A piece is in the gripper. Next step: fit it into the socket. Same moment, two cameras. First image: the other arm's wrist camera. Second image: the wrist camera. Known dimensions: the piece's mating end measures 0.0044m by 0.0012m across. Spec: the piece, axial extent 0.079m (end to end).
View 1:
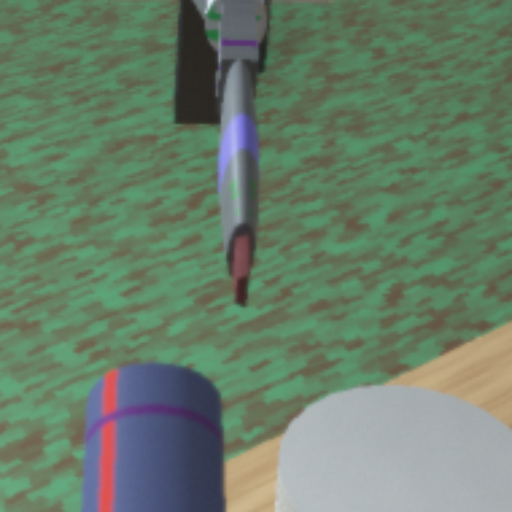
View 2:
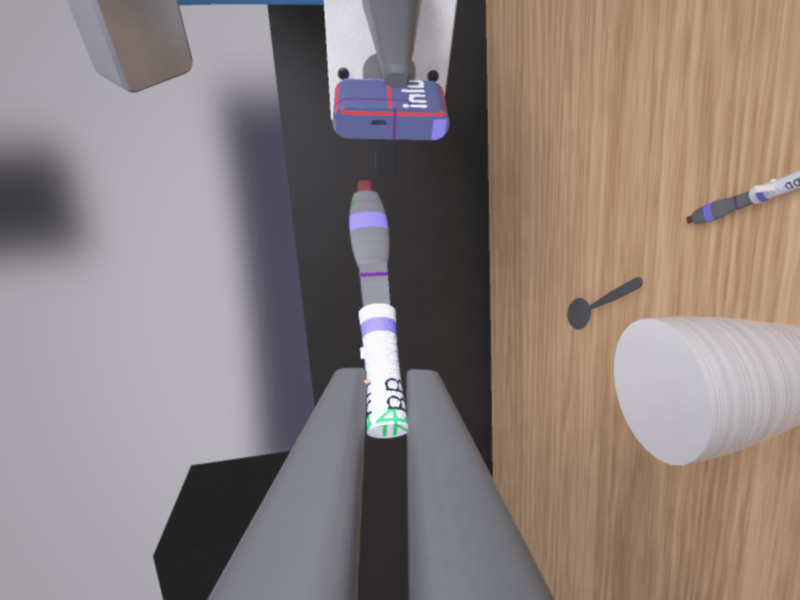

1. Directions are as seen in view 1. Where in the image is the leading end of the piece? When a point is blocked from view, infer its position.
(241, 291)
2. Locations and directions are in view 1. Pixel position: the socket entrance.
(148, 479)
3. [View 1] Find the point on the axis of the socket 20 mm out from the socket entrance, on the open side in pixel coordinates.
(150, 314)
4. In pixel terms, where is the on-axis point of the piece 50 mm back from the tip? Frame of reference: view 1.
(235, 18)
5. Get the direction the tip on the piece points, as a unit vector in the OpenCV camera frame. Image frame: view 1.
[-0.04, 0.72, -0.70]
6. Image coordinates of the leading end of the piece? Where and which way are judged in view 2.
(364, 181)
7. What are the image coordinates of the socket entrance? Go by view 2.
(379, 123)
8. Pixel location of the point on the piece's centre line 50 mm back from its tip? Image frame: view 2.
(377, 316)
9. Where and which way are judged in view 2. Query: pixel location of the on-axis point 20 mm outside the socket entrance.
(380, 161)
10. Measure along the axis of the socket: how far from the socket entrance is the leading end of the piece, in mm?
18.6 mm
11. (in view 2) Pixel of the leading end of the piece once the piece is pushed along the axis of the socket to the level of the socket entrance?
(364, 146)
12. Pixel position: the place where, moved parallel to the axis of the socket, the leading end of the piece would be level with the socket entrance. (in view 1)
(250, 446)
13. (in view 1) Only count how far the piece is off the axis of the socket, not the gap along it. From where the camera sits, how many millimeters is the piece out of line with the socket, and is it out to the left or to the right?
8.6 mm, to the right
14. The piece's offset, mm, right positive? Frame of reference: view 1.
8.6 mm
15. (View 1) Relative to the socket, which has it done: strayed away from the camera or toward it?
toward
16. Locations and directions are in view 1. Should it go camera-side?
No.
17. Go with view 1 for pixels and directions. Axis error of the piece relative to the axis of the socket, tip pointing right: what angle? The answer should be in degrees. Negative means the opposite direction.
-1.4
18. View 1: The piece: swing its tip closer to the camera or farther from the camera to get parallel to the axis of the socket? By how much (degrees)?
farther, 3.5°
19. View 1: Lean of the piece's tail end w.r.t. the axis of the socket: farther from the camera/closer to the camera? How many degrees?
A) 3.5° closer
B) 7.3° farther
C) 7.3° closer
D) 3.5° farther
D
